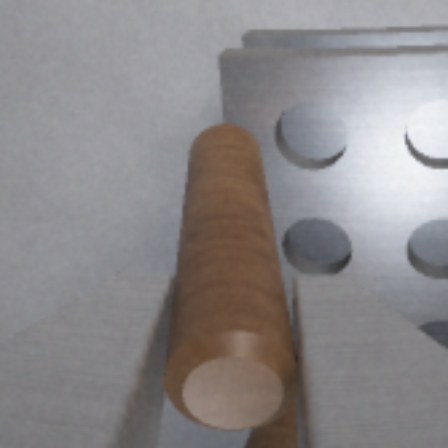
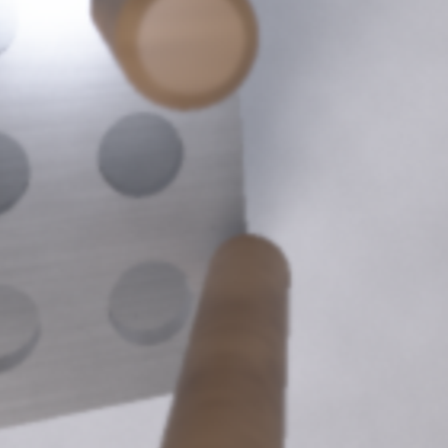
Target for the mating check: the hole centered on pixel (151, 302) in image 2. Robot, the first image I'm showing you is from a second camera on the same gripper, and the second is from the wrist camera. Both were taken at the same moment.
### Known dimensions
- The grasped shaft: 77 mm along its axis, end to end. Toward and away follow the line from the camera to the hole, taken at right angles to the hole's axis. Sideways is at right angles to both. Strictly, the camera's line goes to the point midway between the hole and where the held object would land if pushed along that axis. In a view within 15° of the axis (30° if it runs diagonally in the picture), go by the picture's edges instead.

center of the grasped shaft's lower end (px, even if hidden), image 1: (225, 154)
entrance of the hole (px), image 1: (310, 136)
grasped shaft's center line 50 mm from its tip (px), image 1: (228, 273)
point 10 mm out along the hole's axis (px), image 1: (300, 155)
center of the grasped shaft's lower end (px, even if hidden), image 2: (249, 269)
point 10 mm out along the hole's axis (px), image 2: (158, 329)
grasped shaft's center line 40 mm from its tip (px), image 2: (228, 413)
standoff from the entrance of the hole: 2 mm
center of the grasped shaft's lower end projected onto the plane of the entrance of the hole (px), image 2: (247, 265)
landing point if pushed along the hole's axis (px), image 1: (227, 151)
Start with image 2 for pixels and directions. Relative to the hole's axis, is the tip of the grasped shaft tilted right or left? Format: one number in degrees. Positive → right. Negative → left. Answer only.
17.4
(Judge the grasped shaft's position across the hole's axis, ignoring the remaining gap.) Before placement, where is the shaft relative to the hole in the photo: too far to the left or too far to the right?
It's too far to the right.
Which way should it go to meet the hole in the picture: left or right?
Left
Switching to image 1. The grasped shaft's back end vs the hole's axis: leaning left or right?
right
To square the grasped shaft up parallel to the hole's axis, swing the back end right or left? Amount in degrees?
left, 13.4 deg
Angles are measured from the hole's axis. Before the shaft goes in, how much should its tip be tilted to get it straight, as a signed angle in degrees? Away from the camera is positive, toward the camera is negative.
-12.0°
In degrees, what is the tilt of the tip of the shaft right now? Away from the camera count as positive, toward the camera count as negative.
+12.0°
